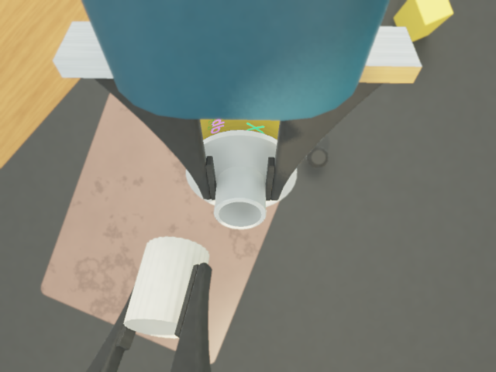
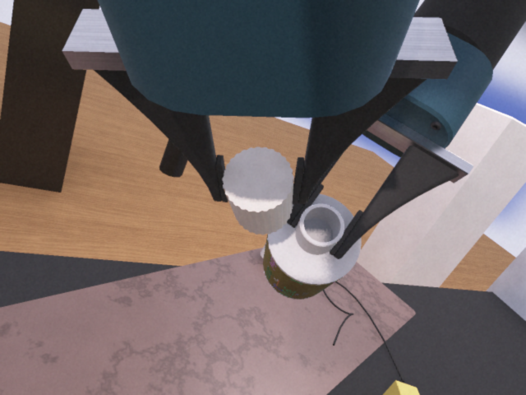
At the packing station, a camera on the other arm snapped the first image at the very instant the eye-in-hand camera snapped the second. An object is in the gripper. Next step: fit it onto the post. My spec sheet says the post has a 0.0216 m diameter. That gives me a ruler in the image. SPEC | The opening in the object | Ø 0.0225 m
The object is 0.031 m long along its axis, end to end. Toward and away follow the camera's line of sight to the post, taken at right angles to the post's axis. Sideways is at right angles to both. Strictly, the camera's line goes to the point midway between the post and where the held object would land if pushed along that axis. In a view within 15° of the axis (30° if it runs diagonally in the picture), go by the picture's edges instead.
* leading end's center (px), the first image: (178, 251)
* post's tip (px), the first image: (240, 215)
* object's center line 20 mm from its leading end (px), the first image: (167, 299)
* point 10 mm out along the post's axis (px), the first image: (239, 235)
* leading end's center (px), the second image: (262, 206)
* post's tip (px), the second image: (322, 224)
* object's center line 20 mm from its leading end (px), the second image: (259, 189)
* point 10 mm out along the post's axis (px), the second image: (326, 217)
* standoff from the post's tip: 10.1 mm
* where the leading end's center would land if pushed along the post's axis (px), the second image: (262, 213)
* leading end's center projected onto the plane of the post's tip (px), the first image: (181, 231)

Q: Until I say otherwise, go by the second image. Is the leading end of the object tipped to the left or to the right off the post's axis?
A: right

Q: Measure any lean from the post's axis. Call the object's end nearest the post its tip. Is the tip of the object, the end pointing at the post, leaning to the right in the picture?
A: Yes

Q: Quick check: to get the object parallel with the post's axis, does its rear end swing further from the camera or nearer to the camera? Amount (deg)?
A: 2.6 deg further

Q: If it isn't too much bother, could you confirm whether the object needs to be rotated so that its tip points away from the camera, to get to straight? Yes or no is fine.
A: No

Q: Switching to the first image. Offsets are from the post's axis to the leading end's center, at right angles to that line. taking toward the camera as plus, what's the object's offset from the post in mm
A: -16.6 mm

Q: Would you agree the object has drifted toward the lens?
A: No
